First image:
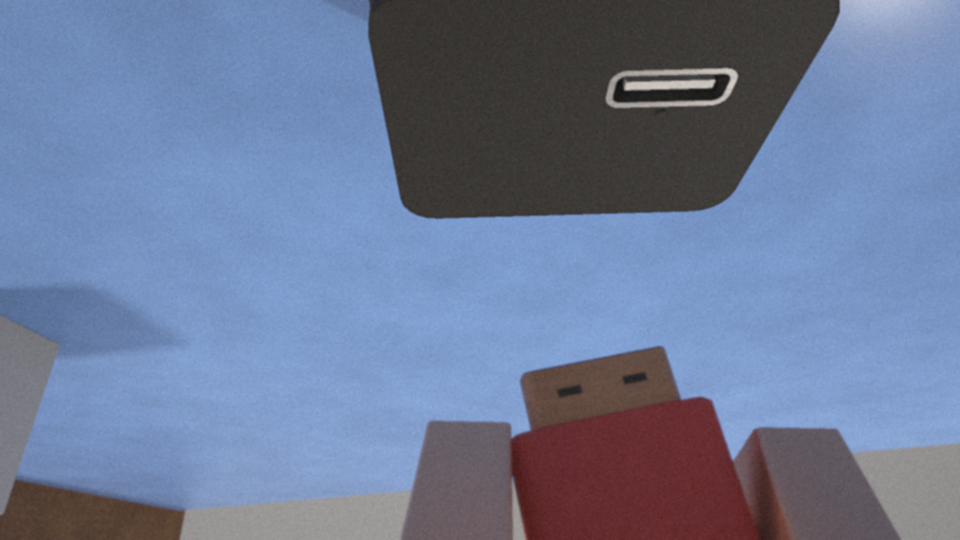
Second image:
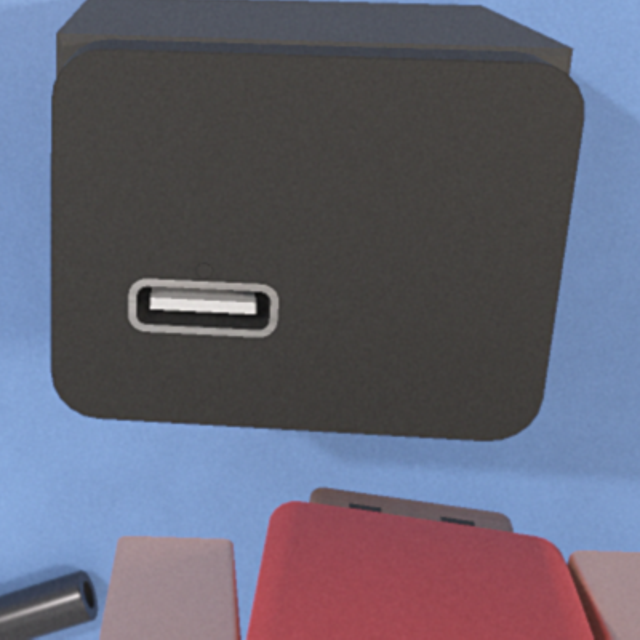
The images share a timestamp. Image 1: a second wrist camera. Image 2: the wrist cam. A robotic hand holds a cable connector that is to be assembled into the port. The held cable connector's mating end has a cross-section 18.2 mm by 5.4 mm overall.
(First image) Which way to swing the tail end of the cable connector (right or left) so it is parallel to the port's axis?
Left

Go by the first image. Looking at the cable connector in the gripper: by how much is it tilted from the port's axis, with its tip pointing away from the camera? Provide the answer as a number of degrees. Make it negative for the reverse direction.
-10

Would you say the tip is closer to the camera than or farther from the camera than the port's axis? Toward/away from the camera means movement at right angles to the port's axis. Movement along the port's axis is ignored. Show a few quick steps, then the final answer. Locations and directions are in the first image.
The first image: tip at x=590, y=363, port at x=670, y=88
The second image: tip at x=407, y=525, port at x=202, y=308
Let g be the gap along the axis, d the offset away from the first image's camera, and s the offset to the right in the first image
s ≈ -17.9 mm
In the first image it looks 28.8 mm out along the axis: 0.73 g + 0.68 d + 0.08 s = 28.8
In the second image it looks 20.0 mm out along the axis: 0.4 g - 0.88 d + 0.25 s = 20.0
Solving: g = 47.3 mm, d = -6.3 mm
Final answer: Closer

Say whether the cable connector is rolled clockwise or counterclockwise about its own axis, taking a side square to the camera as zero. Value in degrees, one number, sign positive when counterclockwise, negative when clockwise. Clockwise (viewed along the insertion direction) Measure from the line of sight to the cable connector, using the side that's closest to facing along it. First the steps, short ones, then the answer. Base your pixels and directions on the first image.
Across its tip, its midline runs from x=519, y=377 to x=660, y=349
Square to the camera, that would run from x=520, y=380 to x=663, y=345
So it's rolled about 14° clockwise
Final answer: -14
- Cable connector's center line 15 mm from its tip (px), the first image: x=624, y=488
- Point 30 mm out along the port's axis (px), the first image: x=711, y=243
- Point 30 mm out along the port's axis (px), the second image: x=203, y=418
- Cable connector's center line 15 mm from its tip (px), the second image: x=414, y=616
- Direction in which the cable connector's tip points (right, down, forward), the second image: [0.24, -0.14, 0.96]
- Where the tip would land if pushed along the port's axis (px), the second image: x=340, y=315
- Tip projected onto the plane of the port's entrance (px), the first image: x=555, y=90

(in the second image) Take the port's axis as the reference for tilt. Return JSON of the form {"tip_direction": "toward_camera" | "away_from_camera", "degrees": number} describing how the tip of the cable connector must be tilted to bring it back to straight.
{"tip_direction": "toward_camera", "degrees": 9}

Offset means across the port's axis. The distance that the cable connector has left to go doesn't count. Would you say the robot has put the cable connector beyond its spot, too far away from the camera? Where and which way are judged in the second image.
Yes

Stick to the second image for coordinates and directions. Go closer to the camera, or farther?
Closer.
